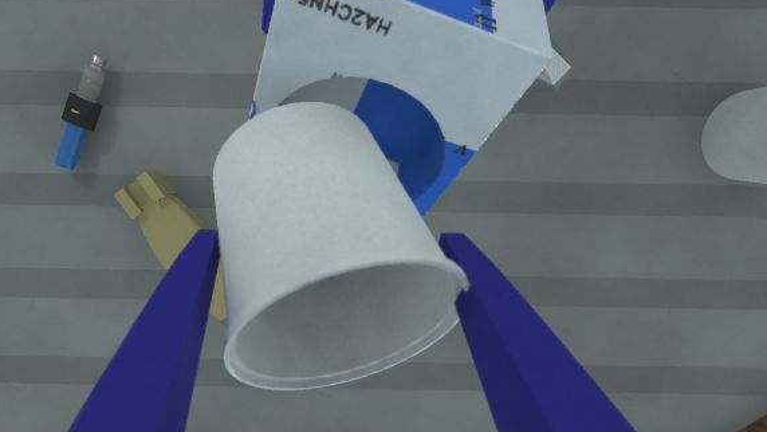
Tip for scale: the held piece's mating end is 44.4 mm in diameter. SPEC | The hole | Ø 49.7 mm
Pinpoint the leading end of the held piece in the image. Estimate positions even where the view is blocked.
(295, 171)
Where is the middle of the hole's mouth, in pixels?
(352, 154)
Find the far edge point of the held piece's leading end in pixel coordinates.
(288, 225)
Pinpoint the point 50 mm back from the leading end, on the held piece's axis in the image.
(349, 335)
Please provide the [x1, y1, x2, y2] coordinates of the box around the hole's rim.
[265, 76, 445, 212]
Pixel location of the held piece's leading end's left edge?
(212, 176)
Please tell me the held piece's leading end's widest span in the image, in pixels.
165 px
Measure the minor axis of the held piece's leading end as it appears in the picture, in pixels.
117 px
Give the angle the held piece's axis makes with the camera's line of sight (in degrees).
46 deg
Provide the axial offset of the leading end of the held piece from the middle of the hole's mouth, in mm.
9.4 mm
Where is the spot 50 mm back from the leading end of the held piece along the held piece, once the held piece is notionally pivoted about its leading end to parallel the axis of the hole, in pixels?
(248, 340)
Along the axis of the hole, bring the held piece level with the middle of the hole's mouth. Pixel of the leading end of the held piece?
(302, 147)
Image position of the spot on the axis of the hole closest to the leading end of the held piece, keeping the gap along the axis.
(347, 179)
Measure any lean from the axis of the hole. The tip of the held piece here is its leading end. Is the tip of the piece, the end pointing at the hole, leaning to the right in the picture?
No
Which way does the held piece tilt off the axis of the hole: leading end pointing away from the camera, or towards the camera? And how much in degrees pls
away, 5 deg
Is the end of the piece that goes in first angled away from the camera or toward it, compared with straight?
away
